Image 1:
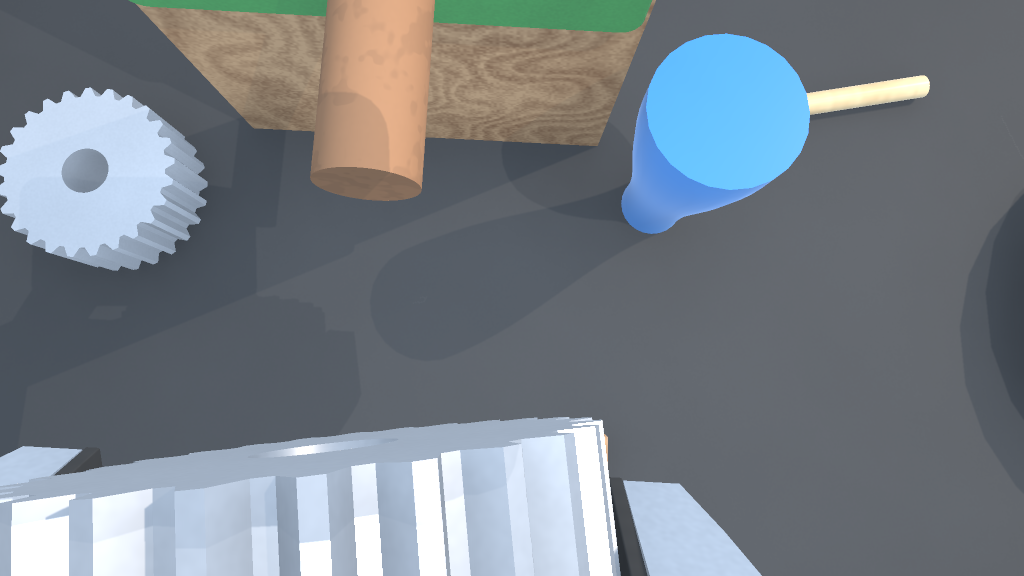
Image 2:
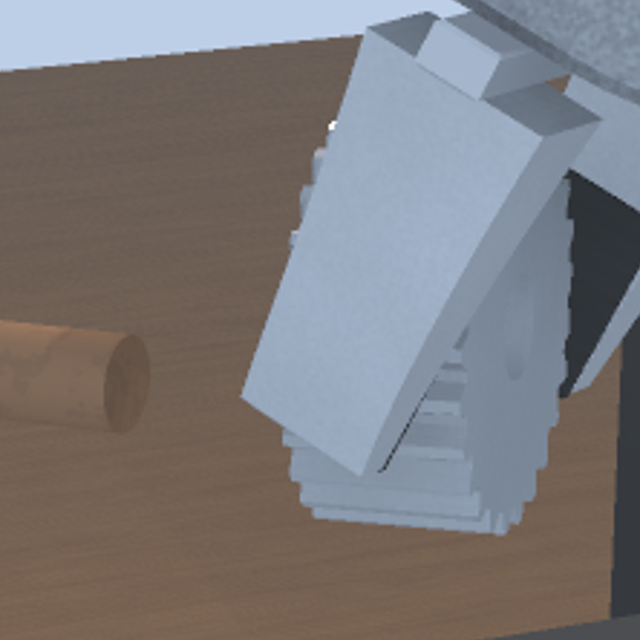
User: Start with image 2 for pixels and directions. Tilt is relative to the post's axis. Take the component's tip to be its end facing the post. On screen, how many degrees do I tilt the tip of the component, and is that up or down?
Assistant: 2°, up
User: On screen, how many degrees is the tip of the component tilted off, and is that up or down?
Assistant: 2°, down
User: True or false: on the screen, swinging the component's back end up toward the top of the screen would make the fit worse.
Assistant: True
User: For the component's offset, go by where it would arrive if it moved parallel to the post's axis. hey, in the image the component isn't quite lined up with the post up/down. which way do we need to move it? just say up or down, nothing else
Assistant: down
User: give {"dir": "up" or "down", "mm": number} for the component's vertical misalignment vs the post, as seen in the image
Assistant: {"dir": "up", "mm": 11.1}
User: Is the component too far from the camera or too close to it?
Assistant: Too close to the camera, by 1.6 mm.
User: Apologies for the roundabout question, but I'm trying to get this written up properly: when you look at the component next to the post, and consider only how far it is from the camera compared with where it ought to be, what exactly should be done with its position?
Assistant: Move it farther from the camera
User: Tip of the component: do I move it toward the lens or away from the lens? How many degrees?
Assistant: Away from the lens, 8°
